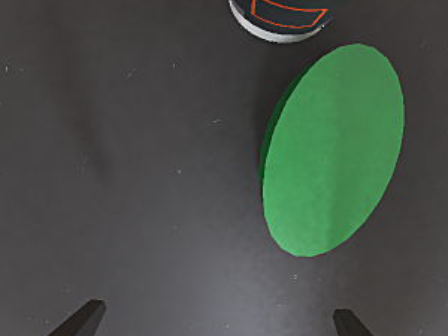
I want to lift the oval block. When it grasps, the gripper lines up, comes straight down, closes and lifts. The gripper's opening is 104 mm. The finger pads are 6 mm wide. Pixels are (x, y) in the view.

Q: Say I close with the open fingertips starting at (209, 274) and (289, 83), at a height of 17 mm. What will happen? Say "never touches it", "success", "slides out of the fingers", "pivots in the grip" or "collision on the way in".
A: collision on the way in
